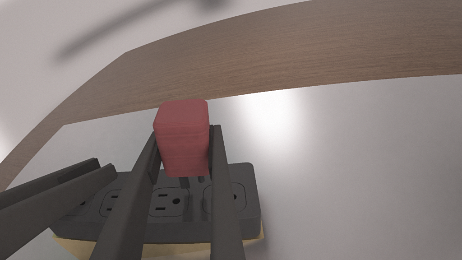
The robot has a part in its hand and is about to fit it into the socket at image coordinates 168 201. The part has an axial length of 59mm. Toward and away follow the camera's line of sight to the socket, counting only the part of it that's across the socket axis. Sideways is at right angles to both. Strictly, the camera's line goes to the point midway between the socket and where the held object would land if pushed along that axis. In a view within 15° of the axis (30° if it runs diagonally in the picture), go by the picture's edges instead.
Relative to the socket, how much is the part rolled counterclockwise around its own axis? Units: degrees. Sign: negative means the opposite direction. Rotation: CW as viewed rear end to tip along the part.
0

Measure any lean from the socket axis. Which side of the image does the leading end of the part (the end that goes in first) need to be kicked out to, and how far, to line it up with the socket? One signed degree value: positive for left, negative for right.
-2°

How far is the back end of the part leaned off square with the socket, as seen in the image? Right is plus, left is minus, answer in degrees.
2°

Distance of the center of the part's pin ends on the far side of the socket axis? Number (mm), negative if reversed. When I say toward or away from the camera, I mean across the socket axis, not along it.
5.3

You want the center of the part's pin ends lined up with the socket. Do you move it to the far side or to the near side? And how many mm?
5.3 mm to the near side

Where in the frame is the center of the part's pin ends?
[193, 181]

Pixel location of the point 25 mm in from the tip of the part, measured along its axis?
[188, 155]

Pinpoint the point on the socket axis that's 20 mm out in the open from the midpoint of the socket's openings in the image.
[160, 182]

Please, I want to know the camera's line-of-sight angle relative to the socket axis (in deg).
43

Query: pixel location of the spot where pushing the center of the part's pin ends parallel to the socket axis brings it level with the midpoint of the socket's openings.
[195, 187]
